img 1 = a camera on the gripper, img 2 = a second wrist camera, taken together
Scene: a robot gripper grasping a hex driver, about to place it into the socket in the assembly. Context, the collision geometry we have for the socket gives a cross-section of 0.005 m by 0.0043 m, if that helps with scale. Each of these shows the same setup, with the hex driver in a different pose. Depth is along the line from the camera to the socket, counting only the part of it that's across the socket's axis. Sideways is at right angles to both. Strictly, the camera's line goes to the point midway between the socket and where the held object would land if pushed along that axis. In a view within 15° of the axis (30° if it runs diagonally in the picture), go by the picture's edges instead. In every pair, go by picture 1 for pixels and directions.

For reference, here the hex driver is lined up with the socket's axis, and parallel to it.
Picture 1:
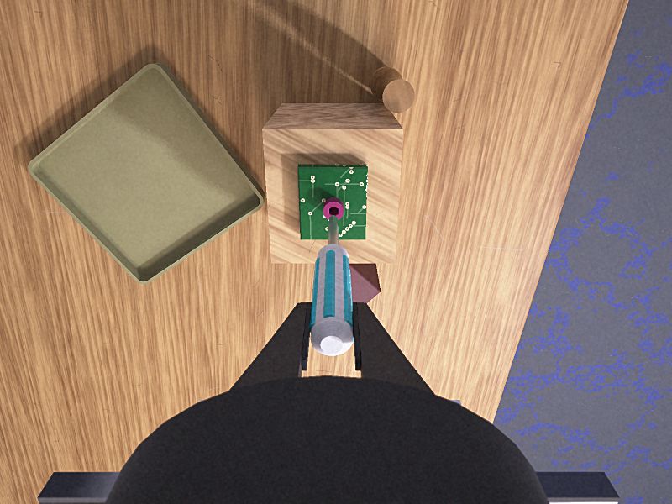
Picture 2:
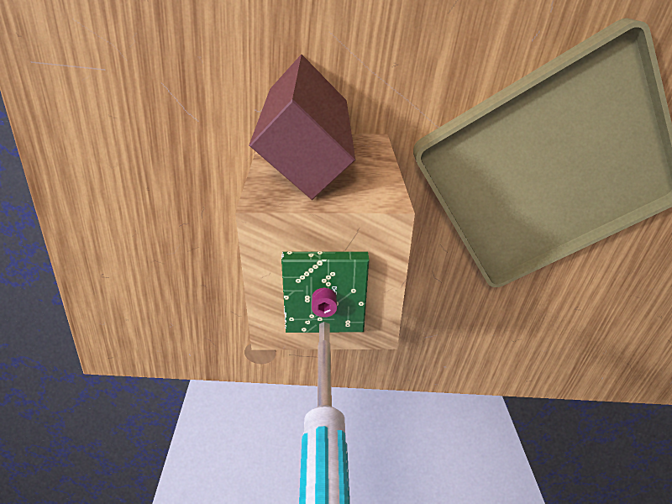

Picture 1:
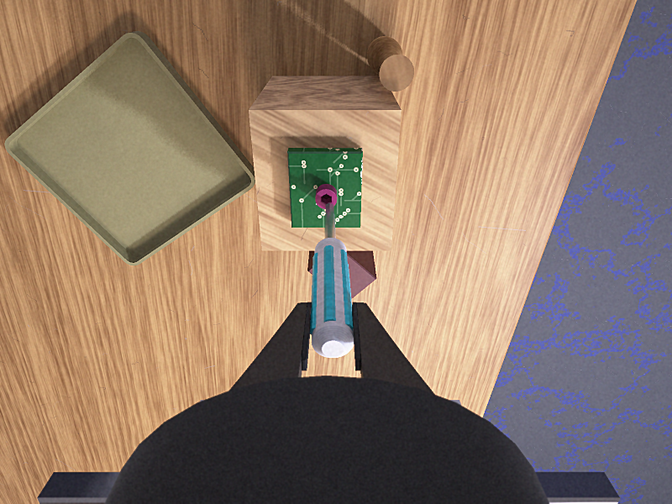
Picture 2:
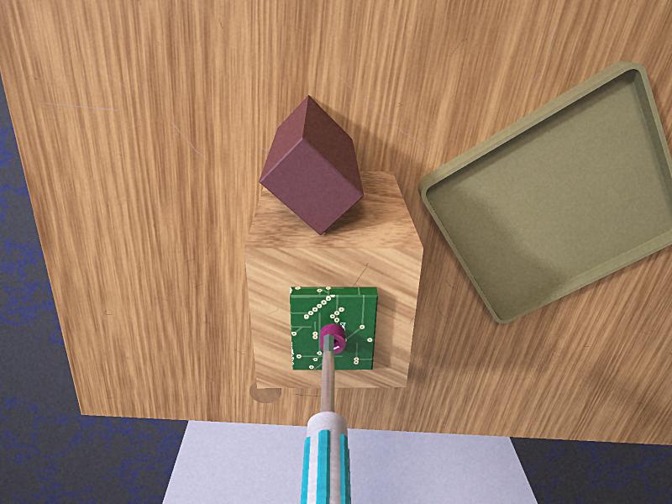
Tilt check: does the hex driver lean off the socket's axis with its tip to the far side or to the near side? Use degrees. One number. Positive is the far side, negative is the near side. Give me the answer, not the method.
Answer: 0
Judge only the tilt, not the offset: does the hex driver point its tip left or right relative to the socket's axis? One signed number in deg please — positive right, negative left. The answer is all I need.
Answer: -1
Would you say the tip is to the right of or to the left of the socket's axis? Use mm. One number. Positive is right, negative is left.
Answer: 2
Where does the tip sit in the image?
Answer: [329, 206]
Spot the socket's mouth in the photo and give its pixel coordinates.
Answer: [326, 199]
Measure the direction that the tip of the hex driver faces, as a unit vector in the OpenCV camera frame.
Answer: [-0.02, -0.50, 0.86]

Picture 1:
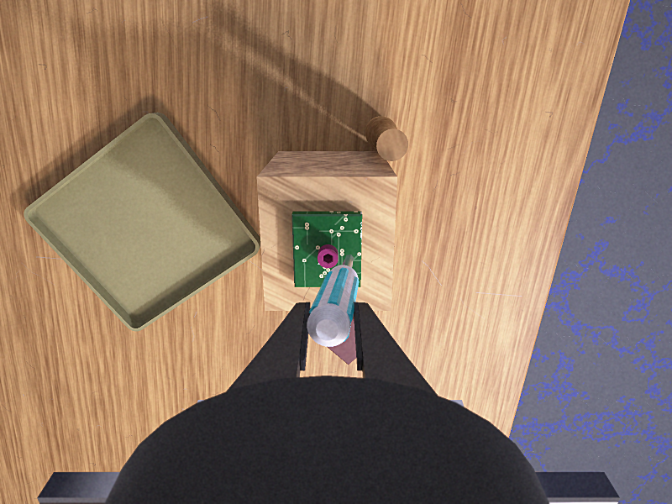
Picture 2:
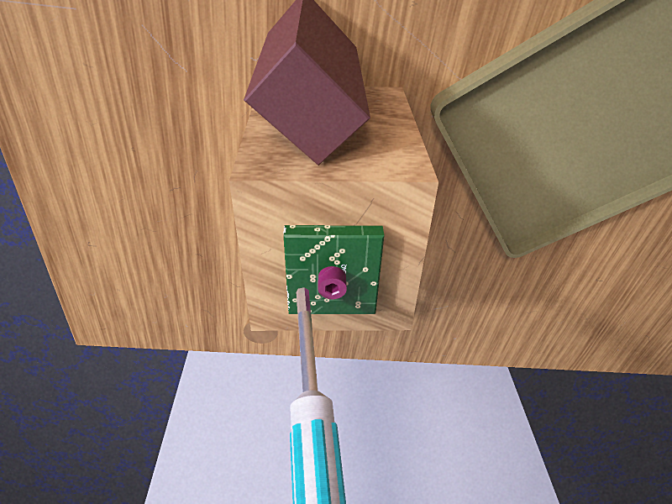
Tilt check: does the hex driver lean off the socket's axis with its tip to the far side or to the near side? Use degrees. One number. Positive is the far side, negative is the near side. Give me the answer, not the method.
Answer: 9
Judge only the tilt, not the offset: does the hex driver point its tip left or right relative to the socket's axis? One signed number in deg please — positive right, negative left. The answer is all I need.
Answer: 5
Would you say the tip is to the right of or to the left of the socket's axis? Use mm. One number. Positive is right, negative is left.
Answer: 10
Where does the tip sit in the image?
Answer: [349, 258]
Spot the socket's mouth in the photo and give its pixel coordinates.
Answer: [327, 258]
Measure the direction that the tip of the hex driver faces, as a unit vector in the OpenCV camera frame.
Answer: [0.09, -0.19, 0.98]

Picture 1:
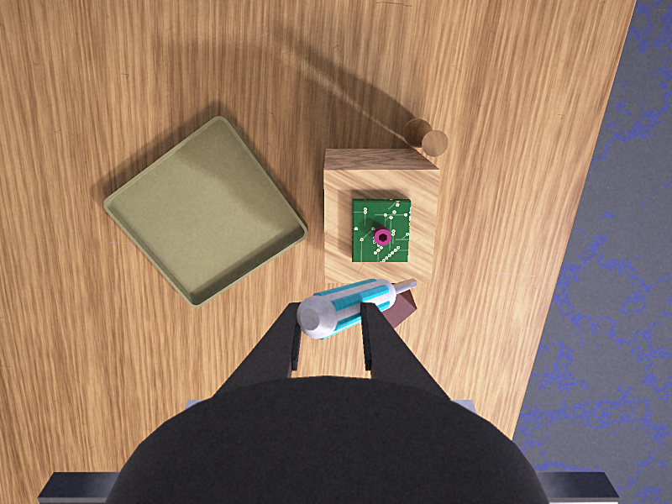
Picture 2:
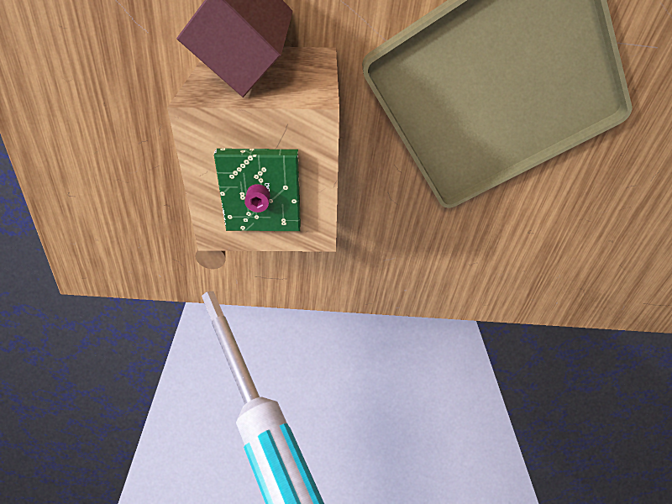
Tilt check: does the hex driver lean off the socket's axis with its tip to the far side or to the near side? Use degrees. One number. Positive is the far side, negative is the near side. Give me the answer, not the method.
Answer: 26
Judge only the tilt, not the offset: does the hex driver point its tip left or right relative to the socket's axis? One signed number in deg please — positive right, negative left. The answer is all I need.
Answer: 19
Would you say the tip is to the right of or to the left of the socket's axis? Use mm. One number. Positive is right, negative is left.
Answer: 7
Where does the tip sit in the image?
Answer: [413, 282]
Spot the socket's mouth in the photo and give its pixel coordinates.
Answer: [382, 237]
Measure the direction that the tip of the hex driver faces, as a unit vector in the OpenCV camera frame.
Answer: [0.45, -0.05, 0.89]

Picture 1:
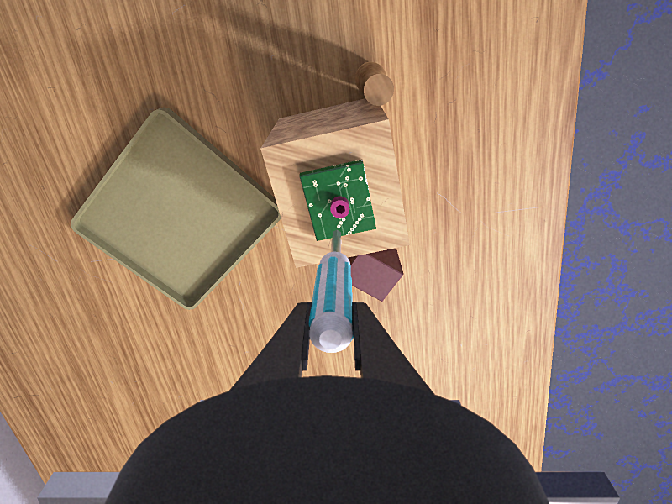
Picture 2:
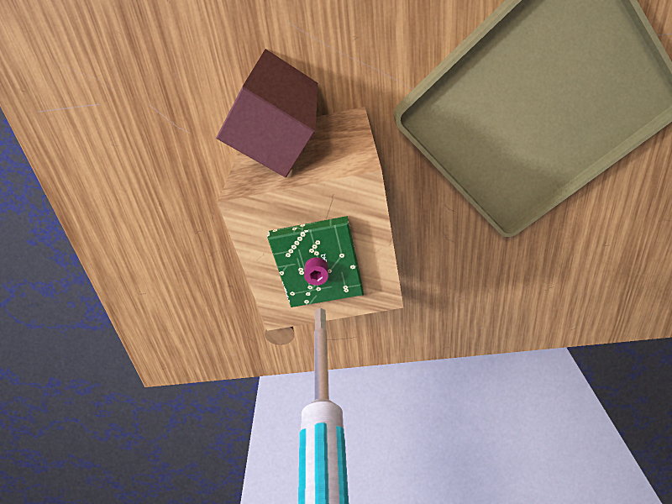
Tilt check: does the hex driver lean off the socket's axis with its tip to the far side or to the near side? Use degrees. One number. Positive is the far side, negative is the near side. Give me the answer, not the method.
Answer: 6
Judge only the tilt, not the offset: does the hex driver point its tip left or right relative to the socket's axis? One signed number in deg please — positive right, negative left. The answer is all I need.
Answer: 1
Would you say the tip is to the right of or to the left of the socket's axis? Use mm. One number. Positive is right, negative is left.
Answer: -2
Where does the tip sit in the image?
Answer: [336, 234]
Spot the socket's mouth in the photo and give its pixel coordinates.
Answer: [340, 209]
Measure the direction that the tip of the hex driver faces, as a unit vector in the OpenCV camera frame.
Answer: [0.02, -0.34, 0.94]

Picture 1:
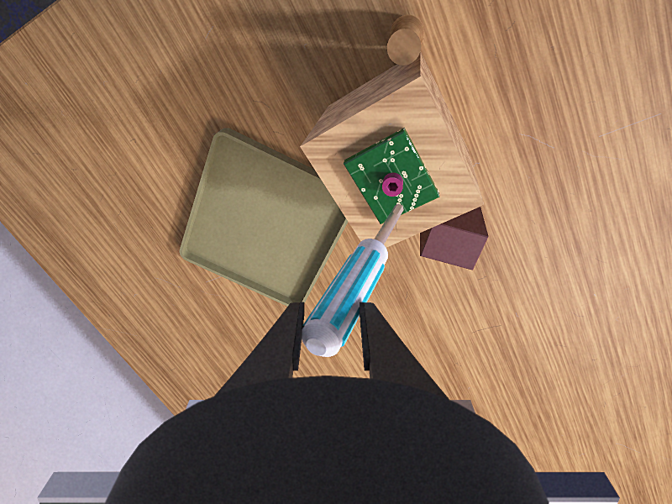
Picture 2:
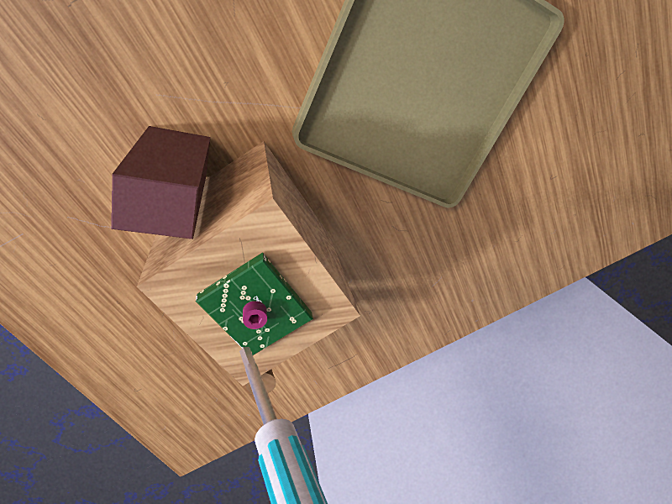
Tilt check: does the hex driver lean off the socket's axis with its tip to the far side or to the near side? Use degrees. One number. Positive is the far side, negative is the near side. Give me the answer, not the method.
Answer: -1
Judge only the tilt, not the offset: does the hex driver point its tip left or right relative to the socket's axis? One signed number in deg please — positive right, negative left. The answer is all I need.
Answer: 12
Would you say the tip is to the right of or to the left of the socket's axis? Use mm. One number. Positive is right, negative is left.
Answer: 4
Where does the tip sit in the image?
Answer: [399, 207]
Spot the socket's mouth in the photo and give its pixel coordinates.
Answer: [392, 187]
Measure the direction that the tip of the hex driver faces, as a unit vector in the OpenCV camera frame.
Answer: [0.36, -0.49, 0.79]
